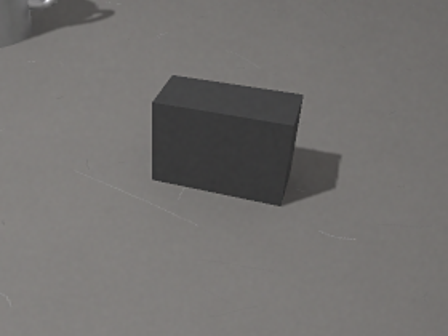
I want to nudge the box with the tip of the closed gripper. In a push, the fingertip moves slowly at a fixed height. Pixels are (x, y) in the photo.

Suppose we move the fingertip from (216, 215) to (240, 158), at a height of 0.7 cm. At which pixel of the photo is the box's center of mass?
(224, 138)

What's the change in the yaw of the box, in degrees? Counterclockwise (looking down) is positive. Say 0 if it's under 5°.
55
